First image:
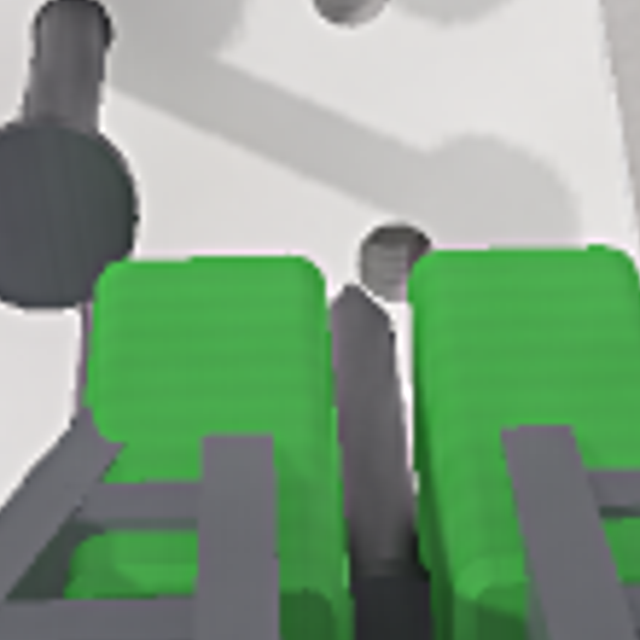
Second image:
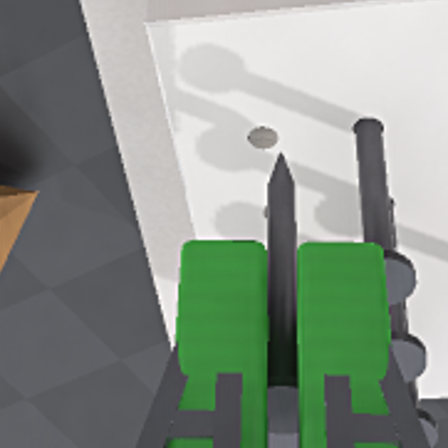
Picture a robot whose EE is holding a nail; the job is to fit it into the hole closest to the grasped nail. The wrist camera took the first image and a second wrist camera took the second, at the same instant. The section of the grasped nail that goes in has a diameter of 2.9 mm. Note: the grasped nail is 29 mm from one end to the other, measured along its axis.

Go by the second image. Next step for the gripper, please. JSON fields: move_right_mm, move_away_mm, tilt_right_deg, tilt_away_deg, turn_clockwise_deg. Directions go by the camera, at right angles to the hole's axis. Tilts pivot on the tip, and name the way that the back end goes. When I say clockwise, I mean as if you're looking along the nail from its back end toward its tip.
{"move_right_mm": -1.9, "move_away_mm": 0.0, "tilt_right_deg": 0, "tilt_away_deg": 0, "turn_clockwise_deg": 0}
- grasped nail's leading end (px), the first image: (351, 286)
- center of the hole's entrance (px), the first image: (396, 263)
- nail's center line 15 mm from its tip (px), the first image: (368, 463)
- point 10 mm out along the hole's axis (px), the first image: (411, 371)
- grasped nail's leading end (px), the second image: (281, 154)
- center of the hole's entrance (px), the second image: (263, 137)
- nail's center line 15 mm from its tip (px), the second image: (282, 273)
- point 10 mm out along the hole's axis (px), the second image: (262, 212)
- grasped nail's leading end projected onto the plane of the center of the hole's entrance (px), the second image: (281, 138)
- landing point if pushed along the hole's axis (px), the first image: (349, 263)

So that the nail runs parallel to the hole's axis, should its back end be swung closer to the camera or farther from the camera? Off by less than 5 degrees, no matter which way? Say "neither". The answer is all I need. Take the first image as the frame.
neither
